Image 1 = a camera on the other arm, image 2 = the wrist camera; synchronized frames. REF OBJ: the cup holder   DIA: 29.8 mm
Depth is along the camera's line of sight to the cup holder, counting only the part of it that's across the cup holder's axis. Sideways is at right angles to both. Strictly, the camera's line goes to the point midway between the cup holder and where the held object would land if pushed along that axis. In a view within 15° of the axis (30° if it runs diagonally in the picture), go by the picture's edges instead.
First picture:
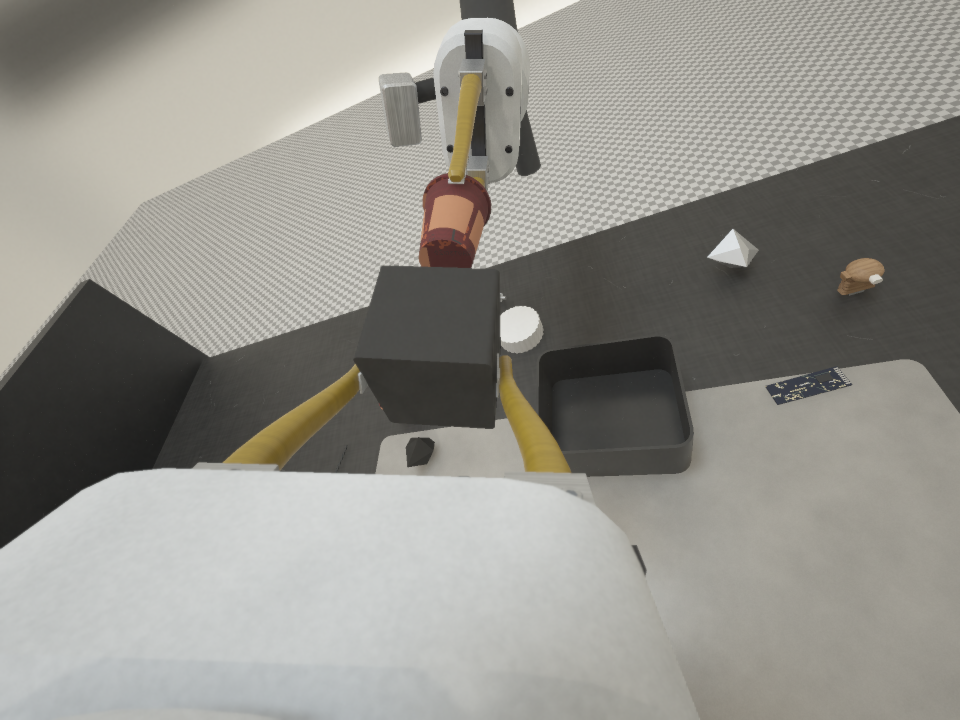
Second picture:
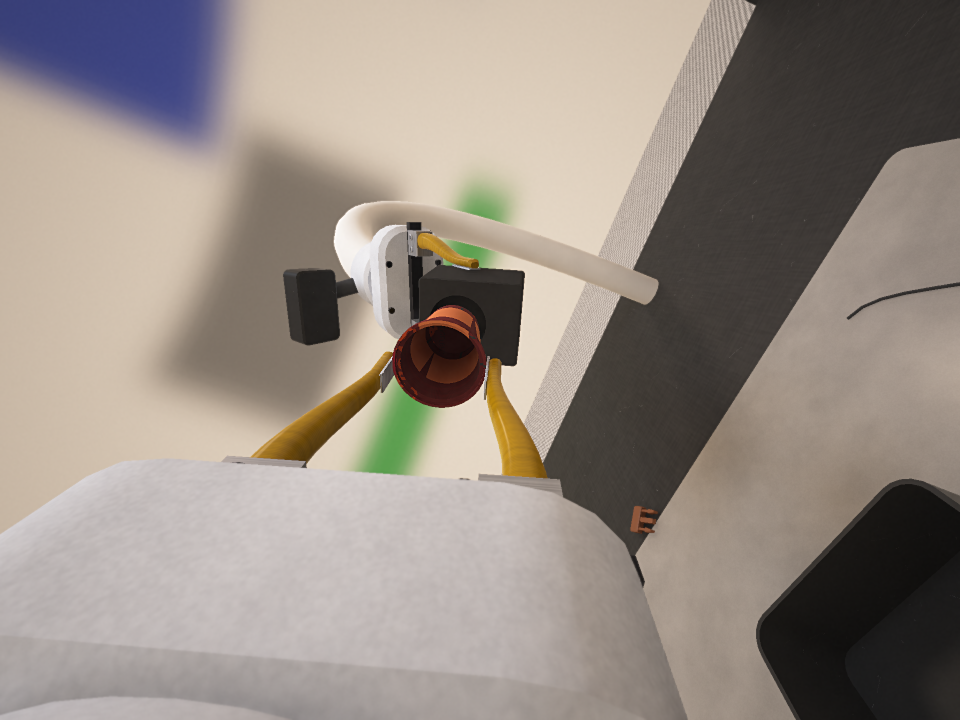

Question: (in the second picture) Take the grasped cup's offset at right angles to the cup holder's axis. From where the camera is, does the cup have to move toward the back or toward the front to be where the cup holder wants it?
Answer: back
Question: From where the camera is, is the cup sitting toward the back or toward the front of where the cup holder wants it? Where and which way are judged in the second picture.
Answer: front
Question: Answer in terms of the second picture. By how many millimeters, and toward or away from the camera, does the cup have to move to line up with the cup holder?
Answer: 5.1 mm away from the camera.
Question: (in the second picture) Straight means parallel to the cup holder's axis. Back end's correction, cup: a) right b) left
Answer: b
